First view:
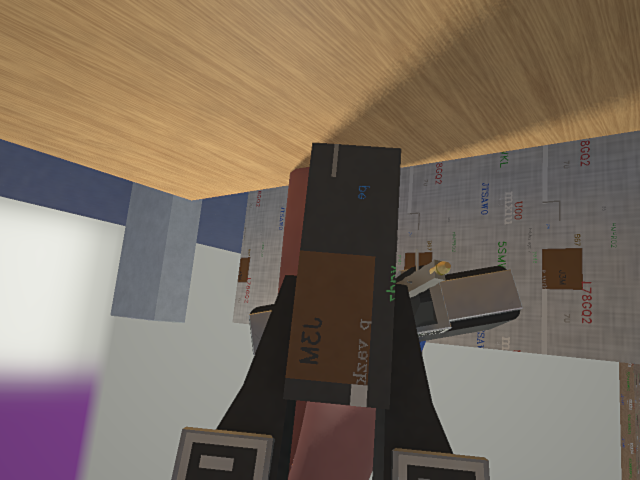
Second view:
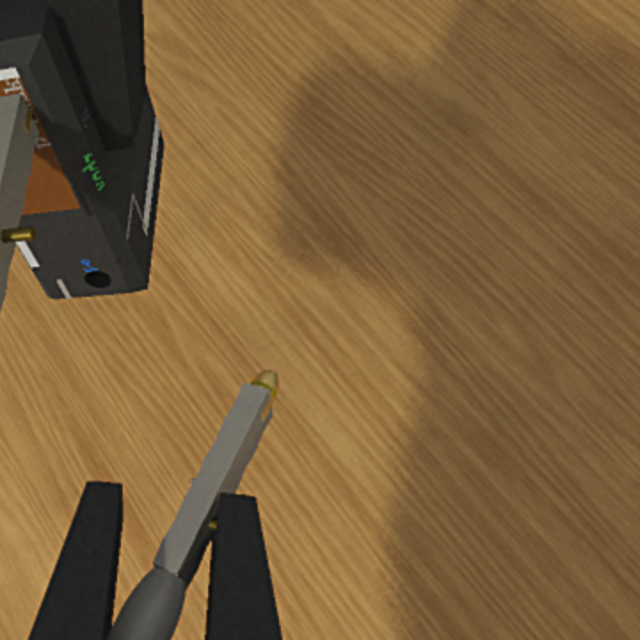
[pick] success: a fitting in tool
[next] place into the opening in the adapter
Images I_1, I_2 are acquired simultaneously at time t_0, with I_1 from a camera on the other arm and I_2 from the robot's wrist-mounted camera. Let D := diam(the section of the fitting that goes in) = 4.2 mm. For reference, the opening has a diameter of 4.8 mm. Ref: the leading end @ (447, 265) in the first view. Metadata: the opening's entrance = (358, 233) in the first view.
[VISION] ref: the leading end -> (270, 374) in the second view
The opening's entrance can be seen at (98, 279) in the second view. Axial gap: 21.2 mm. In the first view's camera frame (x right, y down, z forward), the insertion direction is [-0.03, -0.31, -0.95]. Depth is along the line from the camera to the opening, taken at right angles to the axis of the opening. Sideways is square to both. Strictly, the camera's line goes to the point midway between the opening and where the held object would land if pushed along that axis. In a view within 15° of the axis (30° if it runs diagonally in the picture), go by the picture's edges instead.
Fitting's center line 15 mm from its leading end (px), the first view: (424, 278)
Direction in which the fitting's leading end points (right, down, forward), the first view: [0.33, -0.36, -0.87]
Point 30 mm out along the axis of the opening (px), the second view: (74, 435)
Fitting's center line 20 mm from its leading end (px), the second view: (215, 485)
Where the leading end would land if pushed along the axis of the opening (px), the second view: (274, 259)
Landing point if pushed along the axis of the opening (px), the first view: (465, 245)

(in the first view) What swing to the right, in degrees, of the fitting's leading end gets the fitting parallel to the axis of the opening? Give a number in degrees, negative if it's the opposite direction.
-16

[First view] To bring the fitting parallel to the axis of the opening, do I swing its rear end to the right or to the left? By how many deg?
16° right

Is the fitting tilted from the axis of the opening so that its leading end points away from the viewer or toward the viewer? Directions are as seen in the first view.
Away

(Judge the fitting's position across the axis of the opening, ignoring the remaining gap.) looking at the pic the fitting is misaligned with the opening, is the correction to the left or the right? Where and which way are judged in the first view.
to the left

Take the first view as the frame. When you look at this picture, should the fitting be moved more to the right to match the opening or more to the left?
left
